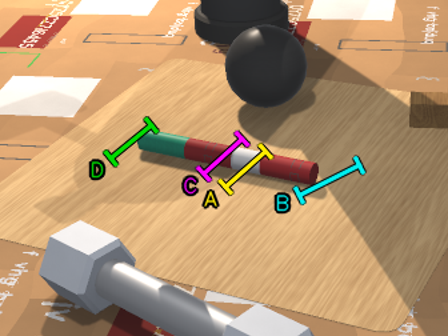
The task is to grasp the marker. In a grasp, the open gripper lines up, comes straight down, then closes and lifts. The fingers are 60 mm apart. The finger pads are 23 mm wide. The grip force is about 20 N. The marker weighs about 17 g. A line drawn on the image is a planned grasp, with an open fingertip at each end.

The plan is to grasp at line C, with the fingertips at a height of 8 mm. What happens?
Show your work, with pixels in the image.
Open fingertips: (203, 173) and (242, 139)
Way in: clear.
The fingers overlap it by 8 mm from their tips.
Width at the pads: 15 mm
Once gripped, the pads press on it head-on.
Weight: about 17 g
Center of mass: (224, 155), 1 mm horizontally from the middle of where it's gripped
The pads can hold that.
Answer: It's held firmly, and lifts cleanly.
